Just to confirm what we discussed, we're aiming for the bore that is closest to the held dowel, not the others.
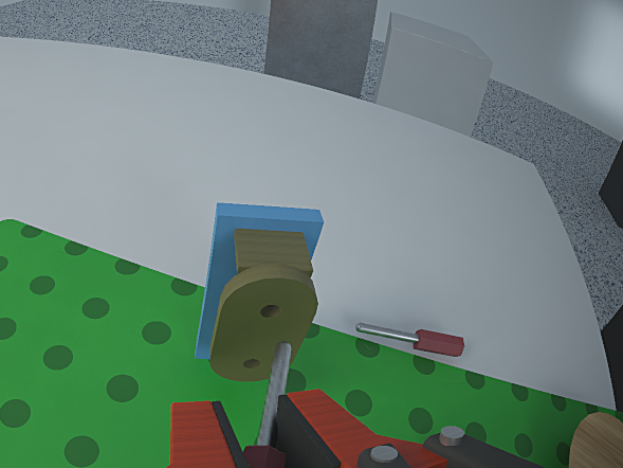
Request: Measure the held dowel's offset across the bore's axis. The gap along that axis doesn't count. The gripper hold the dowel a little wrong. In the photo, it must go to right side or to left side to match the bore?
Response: Left side
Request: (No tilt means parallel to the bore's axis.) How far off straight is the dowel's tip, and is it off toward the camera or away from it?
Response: 8°, away from the camera
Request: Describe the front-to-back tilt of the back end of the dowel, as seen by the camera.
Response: Leaning toward the camera
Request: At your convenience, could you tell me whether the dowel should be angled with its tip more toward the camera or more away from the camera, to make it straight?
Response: Toward
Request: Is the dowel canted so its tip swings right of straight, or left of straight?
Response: Right
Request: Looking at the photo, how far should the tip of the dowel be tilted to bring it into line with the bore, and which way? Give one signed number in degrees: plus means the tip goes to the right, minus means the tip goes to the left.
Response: -12°
